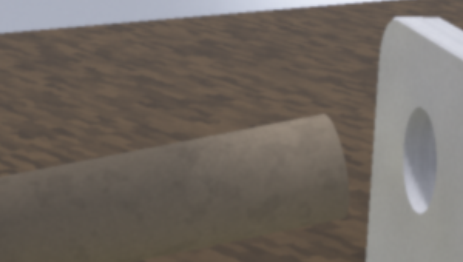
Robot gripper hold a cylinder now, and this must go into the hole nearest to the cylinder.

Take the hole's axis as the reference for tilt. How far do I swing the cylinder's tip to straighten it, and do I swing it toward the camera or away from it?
1.6°, away from the camera
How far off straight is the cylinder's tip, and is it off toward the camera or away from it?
1.6°, toward the camera
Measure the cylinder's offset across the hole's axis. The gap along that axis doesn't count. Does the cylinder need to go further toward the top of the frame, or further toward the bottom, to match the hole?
Further toward the top
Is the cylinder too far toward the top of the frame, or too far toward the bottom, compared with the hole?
Too far toward the bottom
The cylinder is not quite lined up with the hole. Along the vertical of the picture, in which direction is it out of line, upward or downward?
Downward
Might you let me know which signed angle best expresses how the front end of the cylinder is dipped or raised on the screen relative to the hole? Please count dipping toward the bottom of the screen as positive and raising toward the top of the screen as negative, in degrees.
-10.1°
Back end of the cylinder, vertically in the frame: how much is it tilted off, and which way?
10.1°, down
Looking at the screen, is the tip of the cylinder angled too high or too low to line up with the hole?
Too high
